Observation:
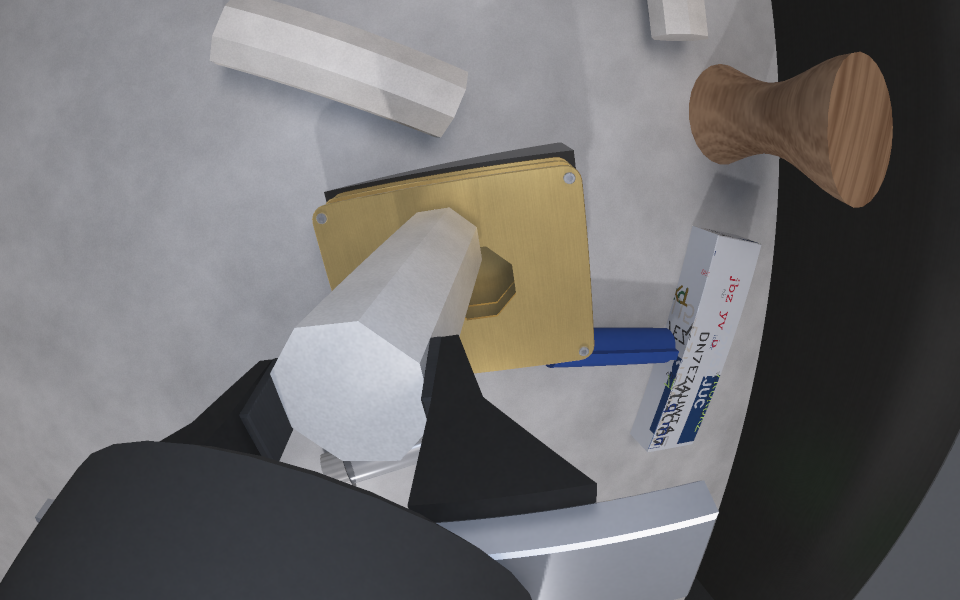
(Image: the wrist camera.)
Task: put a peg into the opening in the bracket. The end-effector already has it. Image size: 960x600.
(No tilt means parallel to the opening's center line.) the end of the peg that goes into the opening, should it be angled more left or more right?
left

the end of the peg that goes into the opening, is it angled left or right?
right

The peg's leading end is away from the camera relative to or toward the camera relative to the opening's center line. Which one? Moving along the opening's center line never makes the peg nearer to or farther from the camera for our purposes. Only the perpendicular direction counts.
toward

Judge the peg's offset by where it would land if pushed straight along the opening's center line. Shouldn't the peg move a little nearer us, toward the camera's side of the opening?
No

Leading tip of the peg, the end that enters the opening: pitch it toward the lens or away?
Toward the lens
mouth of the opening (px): (476, 284)
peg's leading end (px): (440, 248)
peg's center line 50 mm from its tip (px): (413, 290)
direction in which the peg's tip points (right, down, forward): [0.10, -0.38, 0.92]
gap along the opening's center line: 5 mm
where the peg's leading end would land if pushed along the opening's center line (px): (441, 245)
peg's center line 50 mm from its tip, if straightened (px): (423, 297)
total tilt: 4°
